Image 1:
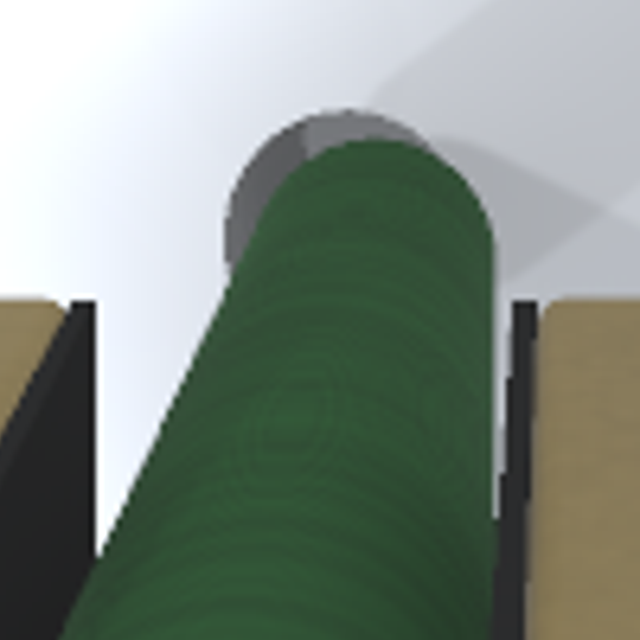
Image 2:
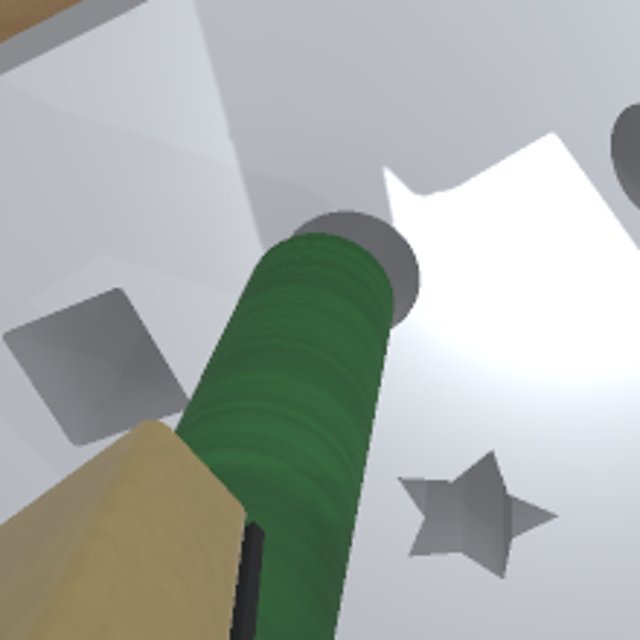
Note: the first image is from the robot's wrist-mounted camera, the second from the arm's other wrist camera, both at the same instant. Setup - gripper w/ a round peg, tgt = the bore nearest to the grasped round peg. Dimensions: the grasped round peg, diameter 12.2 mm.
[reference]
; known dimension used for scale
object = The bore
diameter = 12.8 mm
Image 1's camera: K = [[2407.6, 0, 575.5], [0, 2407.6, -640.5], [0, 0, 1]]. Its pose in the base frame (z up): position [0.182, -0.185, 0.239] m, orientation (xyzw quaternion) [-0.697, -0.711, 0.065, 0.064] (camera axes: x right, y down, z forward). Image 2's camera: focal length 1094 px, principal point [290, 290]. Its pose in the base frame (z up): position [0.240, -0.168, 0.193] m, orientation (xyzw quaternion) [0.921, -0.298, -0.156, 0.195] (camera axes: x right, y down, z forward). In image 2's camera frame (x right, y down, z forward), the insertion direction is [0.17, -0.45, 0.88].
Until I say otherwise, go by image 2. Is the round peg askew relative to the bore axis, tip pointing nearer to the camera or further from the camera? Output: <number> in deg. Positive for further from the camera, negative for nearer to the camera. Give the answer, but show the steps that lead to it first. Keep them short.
If it were straight, the round peg would be seen about 29° from end-on
It's seen about 26° from end-on
Its back end leans 29 - 26 = 3° nearer to the camera, so its tip points further from the camera
Final answer: 3
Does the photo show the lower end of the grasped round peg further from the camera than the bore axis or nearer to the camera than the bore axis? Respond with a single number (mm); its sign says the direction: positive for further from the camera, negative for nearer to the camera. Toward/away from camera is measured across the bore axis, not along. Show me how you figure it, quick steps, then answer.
Tip at [320, 301], bore at [348, 277]
Gap along the axis ≈ 8.3 mm
Pushed straight in, it lands at [333, 258]
Its miss has a component of 13.5 px nearer to the camera
Scale that way ≈ 9.96 px/mm
Offset = 13.5 / 9.96 = 1.4 mm
Final answer: -1.4
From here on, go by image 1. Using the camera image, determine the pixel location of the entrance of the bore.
[344, 236]
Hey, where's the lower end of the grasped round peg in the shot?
[373, 266]
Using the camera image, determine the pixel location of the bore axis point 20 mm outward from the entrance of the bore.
[302, 315]
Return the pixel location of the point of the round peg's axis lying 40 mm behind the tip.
[310, 541]
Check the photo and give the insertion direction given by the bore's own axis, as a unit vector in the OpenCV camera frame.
[0.00, 0.18, 0.98]
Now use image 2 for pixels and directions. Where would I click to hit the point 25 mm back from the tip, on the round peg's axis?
[264, 470]
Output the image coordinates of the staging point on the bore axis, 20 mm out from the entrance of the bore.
[315, 396]
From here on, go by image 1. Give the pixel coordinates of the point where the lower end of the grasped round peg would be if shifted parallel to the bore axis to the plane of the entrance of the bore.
[386, 236]
